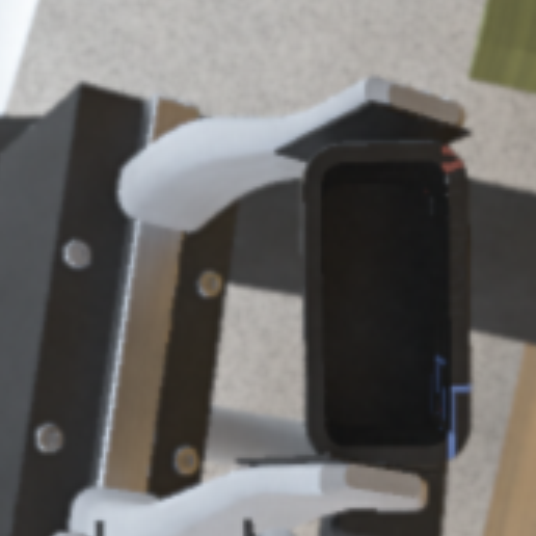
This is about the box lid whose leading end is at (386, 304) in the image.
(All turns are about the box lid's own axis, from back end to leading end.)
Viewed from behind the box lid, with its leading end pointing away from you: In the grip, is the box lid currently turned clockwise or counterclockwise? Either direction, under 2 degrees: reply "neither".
clockwise

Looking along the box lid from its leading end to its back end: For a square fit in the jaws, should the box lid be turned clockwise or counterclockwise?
clockwise

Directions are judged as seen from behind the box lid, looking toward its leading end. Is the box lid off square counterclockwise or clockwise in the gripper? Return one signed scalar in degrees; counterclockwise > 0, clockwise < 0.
-7.7

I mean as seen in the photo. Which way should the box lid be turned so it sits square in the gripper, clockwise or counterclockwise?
clockwise

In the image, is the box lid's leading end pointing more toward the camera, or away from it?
toward
